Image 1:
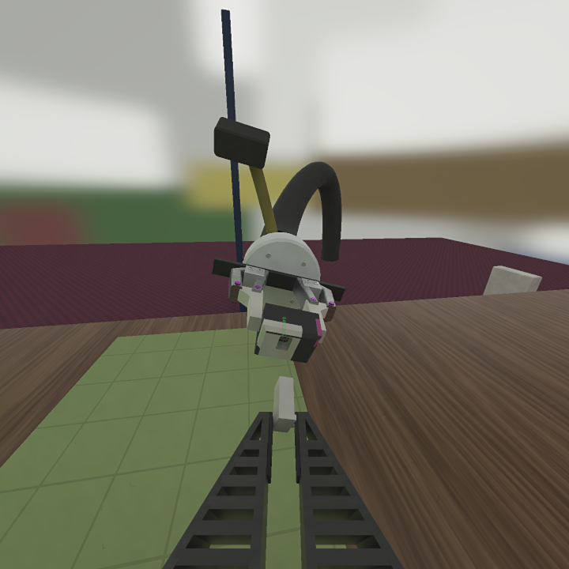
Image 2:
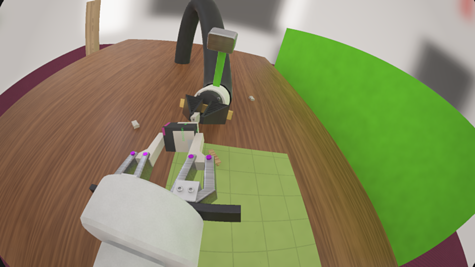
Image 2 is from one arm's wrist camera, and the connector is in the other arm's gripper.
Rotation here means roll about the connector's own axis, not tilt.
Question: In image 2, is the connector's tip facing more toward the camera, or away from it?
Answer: Toward

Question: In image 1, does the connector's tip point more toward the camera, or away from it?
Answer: Away

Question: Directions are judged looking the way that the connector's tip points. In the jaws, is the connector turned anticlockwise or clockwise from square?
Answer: Clockwise

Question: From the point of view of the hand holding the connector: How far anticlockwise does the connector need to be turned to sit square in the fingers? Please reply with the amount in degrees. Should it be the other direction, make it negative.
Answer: 15
